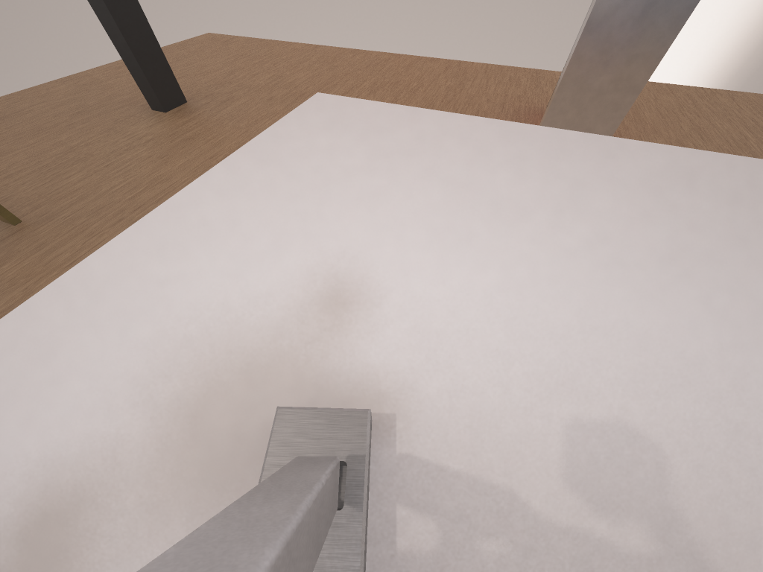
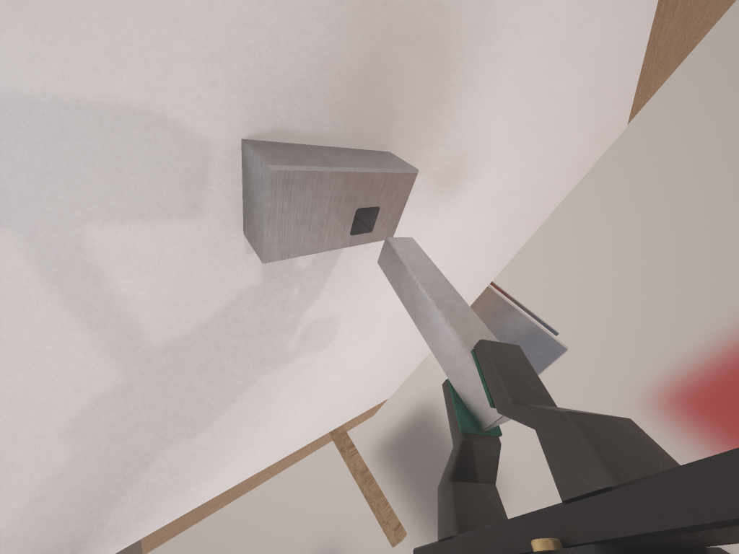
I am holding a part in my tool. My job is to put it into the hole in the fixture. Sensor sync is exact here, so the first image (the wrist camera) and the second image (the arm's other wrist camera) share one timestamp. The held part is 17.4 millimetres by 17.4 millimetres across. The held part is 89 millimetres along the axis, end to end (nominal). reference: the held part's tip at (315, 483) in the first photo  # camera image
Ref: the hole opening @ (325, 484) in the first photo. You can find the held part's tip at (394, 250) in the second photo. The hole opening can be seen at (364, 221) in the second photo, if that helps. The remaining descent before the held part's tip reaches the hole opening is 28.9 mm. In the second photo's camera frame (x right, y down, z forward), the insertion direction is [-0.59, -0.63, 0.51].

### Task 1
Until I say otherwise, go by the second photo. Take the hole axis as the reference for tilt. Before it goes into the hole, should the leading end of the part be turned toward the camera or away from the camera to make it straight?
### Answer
toward

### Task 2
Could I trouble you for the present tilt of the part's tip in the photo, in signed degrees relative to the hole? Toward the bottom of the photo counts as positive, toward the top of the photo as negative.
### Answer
-9°

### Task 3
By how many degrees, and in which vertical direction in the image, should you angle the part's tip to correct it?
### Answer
9° down

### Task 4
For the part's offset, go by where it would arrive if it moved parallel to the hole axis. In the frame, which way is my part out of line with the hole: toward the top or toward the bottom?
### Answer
bottom

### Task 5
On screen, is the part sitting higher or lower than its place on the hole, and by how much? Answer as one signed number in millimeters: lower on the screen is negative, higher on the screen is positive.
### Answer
-1.0 mm

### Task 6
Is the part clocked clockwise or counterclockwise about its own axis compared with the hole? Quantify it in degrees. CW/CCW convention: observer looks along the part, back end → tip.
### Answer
2° counterclockwise

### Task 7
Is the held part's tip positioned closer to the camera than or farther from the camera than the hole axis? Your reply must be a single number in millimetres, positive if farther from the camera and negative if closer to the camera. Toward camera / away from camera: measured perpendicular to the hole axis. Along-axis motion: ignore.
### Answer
0.0
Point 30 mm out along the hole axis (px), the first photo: (312, 481)
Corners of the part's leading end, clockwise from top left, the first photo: (294, 456), (340, 456), (337, 512), (288, 512)
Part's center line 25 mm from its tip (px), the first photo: (295, 509)
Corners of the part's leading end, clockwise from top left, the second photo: (385, 236), (413, 236), (403, 262), (376, 263)
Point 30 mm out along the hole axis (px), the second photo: (397, 250)
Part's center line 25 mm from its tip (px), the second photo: (417, 281)
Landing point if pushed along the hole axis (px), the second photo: (363, 222)
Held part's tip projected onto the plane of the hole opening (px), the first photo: (327, 485)
